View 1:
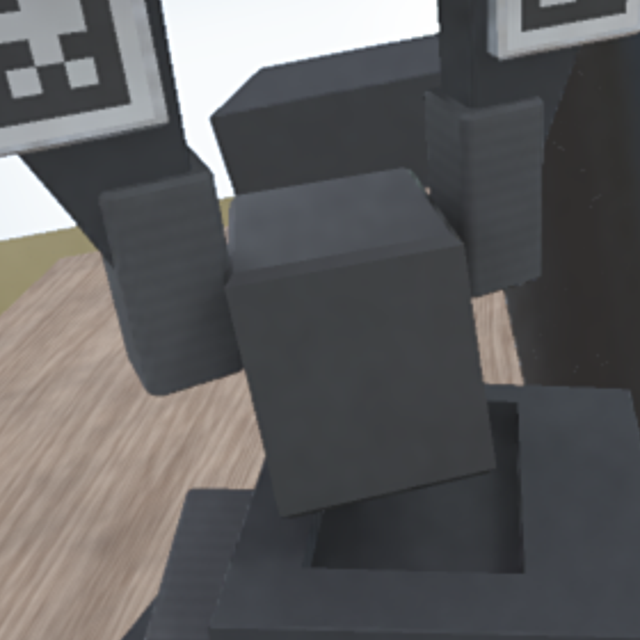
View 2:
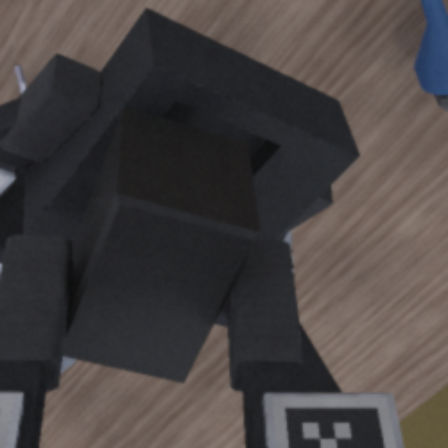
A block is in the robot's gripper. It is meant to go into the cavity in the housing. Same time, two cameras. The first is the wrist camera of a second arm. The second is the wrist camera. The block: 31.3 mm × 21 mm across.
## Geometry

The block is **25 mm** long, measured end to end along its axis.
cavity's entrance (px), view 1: (423, 474)
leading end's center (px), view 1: (374, 430)
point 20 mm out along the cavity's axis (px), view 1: (427, 316)
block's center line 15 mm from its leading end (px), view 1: (349, 303)
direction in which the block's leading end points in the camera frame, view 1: [0.11, 0.91, 0.39]
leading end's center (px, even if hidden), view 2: (155, 197)
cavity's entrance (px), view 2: (178, 184)
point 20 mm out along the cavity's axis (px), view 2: (191, 274)
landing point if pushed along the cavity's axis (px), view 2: (153, 174)
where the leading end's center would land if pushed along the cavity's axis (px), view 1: (374, 471)
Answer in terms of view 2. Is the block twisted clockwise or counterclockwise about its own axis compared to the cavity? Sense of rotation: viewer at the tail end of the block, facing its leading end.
counterclockwise
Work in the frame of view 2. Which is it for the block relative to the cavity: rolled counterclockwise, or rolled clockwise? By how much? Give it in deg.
13 degrees counterclockwise
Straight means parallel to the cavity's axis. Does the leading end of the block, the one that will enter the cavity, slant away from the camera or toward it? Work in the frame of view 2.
away
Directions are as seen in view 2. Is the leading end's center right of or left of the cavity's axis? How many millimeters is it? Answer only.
4.3 mm left
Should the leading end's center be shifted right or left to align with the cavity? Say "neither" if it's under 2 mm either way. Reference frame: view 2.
right
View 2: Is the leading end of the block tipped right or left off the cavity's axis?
right
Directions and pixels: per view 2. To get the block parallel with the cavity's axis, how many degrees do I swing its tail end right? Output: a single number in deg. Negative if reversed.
5
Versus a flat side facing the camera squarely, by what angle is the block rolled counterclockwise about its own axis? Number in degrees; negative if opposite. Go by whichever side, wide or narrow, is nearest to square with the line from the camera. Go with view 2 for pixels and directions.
-18
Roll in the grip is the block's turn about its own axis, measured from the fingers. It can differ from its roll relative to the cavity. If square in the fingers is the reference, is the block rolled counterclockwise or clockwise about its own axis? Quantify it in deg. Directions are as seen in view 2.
17 degrees clockwise
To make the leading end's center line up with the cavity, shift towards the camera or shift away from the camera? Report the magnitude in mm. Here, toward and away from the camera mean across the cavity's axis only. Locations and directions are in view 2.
3.5 mm away
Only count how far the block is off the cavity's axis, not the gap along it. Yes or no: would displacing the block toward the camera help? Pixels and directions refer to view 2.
No
